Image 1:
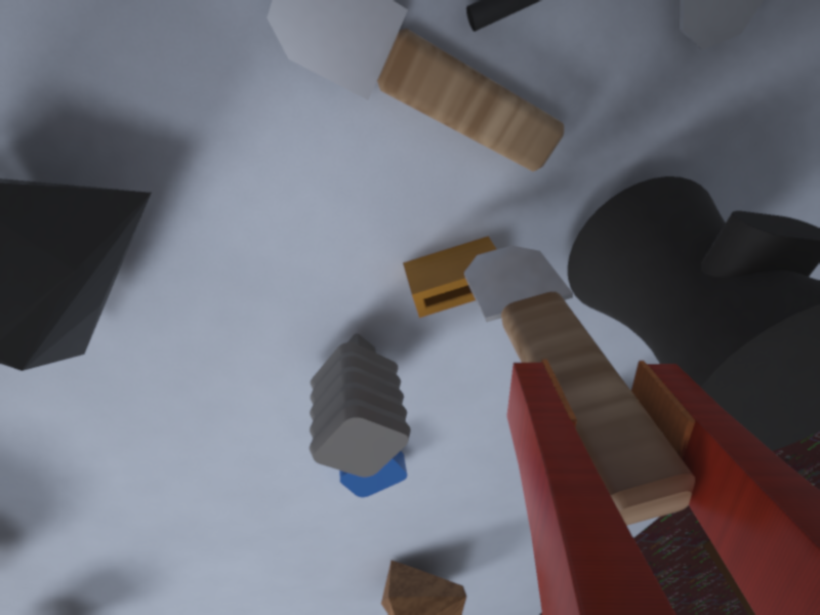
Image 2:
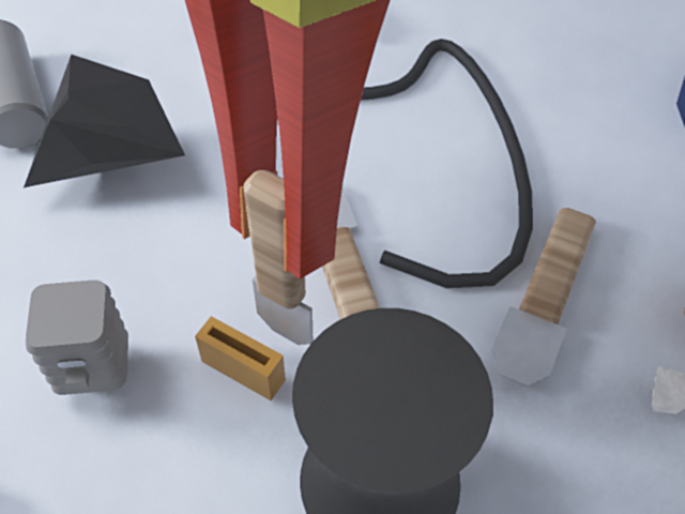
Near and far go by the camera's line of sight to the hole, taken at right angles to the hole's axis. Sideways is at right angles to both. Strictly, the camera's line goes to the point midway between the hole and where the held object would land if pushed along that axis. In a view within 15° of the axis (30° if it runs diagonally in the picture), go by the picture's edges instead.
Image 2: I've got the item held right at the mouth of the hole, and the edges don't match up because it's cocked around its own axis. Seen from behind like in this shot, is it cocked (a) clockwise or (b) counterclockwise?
a
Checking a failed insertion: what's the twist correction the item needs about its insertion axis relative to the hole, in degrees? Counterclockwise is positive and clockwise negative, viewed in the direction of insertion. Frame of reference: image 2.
2°
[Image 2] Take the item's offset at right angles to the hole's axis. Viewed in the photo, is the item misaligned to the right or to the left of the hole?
Right
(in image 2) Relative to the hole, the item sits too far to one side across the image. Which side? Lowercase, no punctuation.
right
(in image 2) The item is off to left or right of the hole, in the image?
Right
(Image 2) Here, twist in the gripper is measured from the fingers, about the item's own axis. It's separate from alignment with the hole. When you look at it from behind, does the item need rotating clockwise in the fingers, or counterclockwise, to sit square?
clockwise
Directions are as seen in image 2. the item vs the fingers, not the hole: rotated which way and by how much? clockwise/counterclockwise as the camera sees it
counterclockwise, 14°
